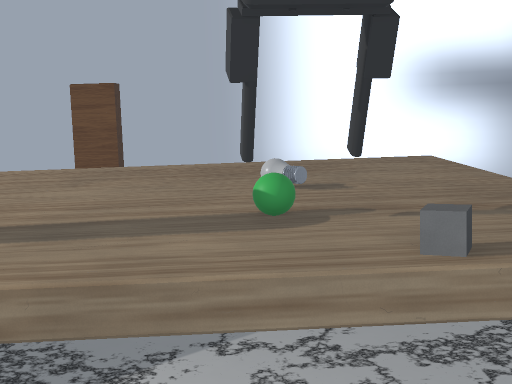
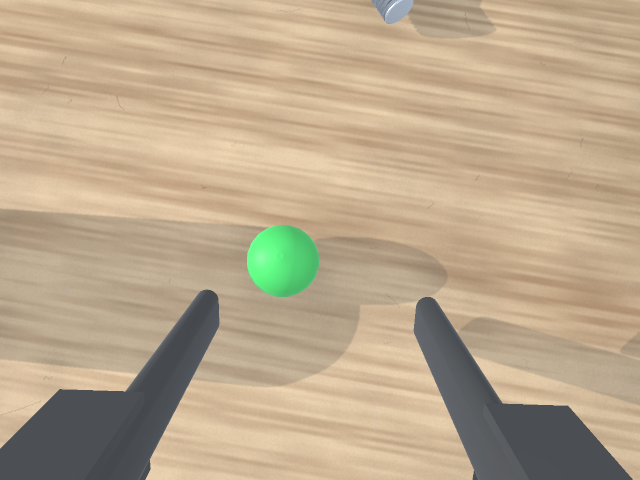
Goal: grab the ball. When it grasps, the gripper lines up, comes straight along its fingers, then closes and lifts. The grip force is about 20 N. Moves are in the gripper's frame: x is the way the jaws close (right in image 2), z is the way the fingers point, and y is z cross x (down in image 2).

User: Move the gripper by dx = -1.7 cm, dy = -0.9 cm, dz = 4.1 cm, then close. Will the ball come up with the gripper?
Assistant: Yes

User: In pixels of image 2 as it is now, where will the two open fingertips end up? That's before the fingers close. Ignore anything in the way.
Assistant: [202, 253] and [359, 258]

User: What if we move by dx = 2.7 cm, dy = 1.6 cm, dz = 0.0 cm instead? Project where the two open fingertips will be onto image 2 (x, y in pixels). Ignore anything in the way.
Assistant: [292, 352] and [482, 358]

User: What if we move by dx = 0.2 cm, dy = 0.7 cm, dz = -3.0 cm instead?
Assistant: [203, 377] and [441, 385]
